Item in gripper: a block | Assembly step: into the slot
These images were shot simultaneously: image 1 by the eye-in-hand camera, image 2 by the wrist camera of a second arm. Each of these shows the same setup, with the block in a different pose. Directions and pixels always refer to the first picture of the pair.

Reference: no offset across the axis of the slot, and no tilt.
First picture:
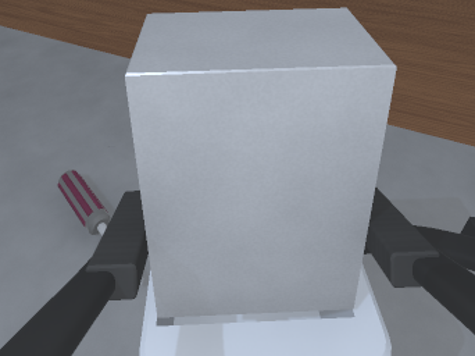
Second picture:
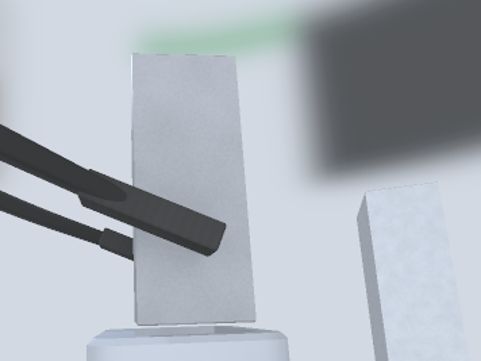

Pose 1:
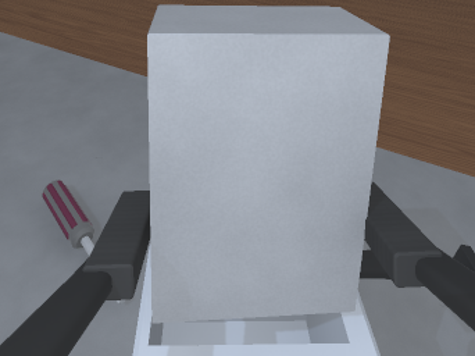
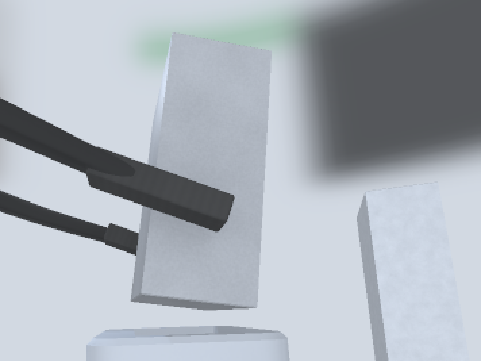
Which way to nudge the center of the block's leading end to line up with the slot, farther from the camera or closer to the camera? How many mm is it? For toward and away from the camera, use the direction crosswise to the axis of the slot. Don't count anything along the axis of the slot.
0.4 mm farther
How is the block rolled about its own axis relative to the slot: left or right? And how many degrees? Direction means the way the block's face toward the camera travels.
3 degrees right
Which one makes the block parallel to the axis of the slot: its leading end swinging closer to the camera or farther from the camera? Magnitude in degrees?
8 degrees farther
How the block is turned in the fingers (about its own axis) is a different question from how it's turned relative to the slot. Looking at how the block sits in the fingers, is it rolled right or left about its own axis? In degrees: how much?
3 degrees right
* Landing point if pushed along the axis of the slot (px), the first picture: (245,287)

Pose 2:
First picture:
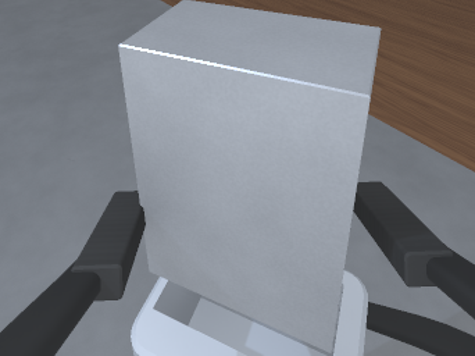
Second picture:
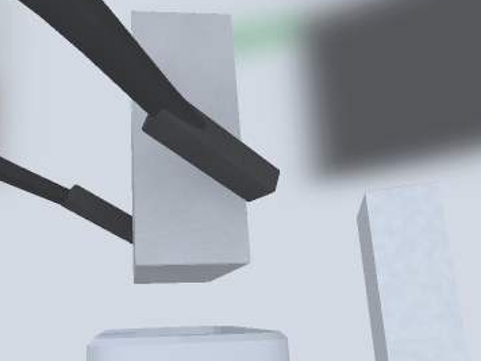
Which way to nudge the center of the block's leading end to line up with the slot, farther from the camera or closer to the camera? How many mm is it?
0.0 mm
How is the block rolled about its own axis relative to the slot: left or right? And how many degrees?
0 degrees
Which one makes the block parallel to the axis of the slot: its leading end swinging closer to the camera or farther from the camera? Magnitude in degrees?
0 degrees
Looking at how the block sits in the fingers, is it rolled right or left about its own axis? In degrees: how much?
25 degrees left
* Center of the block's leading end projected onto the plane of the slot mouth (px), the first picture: (249,296)

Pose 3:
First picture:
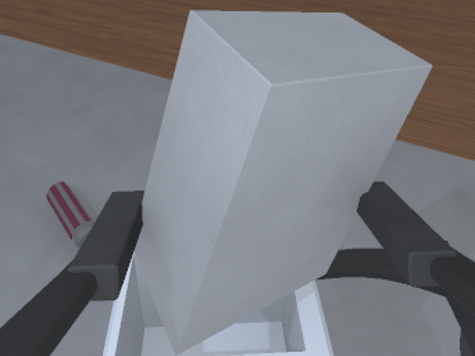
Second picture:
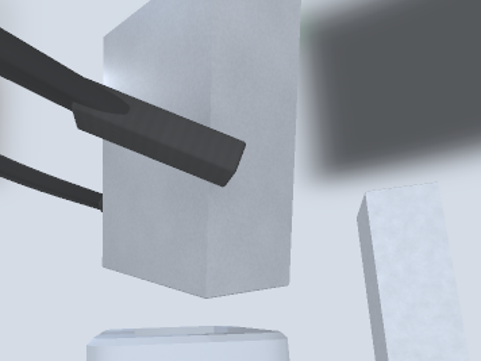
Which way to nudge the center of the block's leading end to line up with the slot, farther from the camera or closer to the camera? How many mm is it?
0.3 mm closer
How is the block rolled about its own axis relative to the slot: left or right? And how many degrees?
30 degrees right
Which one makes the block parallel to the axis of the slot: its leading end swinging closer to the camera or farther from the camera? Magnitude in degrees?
1 degree farther
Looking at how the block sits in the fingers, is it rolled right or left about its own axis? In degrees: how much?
30 degrees right
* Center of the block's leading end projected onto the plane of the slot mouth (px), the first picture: (232,295)

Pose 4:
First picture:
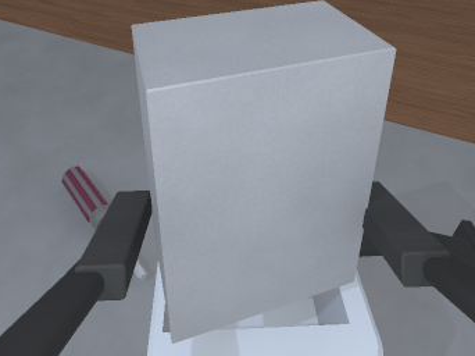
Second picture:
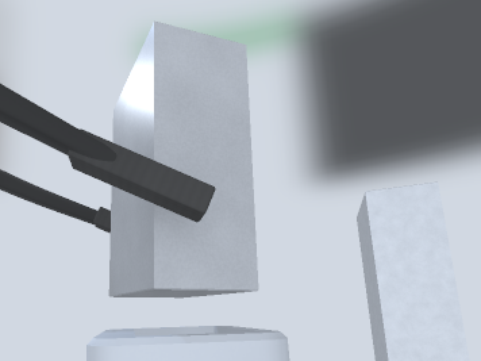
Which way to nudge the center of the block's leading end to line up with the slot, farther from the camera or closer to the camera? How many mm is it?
3.5 mm farther
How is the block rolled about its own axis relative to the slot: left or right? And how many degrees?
15 degrees right
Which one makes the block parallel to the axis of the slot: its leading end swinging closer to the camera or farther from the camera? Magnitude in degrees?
2 degrees farther
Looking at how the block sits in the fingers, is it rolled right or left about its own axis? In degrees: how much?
15 degrees right
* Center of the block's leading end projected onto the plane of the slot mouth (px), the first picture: (249,283)

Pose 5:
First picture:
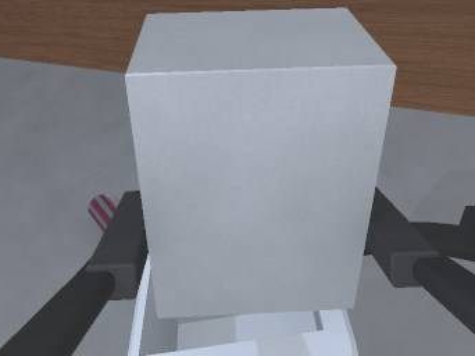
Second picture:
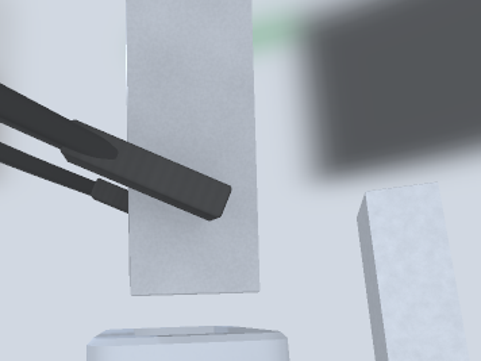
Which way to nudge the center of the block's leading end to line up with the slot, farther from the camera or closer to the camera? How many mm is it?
3.5 mm farther
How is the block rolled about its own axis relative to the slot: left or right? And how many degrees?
0 degrees
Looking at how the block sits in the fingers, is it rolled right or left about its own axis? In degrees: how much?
0 degrees
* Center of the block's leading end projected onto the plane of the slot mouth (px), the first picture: (257,288)
